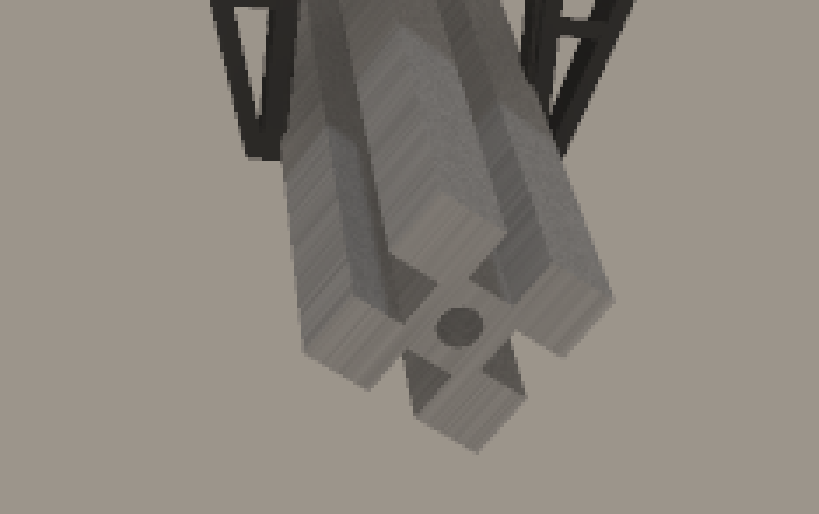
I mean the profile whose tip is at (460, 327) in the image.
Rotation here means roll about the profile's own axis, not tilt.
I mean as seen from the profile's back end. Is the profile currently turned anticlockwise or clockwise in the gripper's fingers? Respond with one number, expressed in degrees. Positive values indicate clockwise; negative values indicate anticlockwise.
-29
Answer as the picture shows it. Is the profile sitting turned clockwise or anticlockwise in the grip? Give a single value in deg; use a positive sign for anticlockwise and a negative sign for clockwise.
-29
